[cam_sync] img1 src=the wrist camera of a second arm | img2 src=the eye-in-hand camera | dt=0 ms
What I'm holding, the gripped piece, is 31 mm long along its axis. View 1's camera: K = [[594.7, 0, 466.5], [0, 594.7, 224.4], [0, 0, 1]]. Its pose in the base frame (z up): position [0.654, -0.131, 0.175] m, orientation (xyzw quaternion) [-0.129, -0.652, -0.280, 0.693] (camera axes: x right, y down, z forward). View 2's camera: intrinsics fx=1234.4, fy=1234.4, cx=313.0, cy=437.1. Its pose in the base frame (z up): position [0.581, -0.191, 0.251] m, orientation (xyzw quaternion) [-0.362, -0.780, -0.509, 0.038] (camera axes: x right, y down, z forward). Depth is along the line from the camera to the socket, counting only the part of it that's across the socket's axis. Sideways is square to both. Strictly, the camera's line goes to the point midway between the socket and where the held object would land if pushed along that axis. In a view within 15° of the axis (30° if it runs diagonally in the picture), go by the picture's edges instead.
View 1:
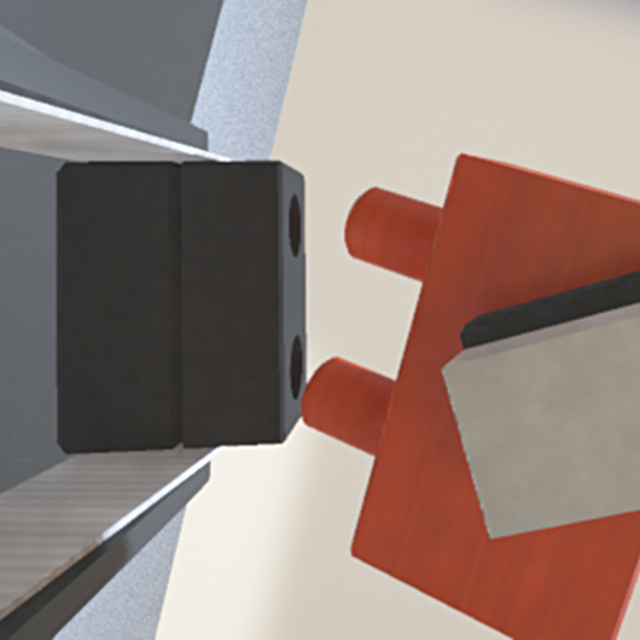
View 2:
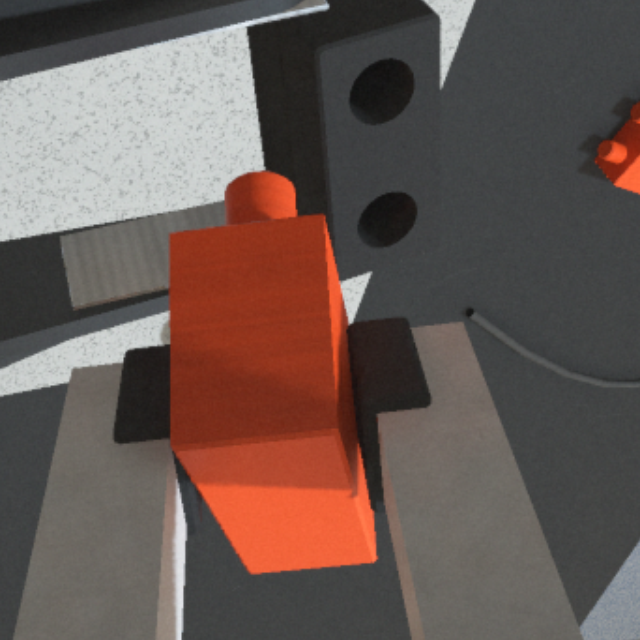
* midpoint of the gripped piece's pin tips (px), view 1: (339, 306)
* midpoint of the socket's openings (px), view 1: (295, 296)
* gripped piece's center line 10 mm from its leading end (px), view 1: (434, 343)
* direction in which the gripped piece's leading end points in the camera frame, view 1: [-0.92, -0.29, 0.27]
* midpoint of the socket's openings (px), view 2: (385, 159)
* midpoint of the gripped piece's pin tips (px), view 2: (274, 235)
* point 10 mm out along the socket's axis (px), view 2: (424, 207)
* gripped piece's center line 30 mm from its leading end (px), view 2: (286, 502)
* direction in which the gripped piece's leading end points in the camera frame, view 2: [-0.05, -0.91, 0.41]
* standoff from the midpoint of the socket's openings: 7.1 mm
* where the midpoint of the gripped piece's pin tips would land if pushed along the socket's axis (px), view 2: (250, 199)
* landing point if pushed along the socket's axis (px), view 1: (261, 308)
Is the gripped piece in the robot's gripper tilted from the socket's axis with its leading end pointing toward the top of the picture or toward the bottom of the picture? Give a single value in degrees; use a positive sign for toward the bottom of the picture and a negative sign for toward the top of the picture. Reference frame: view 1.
-20
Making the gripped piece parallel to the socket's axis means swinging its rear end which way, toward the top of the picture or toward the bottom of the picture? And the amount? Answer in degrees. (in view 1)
up, 20°
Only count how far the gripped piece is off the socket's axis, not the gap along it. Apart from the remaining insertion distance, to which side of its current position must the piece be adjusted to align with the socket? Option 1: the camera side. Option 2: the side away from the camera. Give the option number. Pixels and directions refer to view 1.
2
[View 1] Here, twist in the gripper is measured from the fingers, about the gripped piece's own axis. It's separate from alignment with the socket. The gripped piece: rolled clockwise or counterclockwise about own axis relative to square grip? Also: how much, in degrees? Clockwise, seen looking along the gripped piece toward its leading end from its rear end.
counterclockwise, 5°
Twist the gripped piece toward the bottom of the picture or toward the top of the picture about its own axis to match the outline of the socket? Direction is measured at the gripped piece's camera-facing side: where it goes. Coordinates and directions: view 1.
up
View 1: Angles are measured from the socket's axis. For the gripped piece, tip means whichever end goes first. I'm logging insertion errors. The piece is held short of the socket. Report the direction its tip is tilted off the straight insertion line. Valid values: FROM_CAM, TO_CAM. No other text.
FROM_CAM
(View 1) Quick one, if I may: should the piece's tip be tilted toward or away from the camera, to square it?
Toward
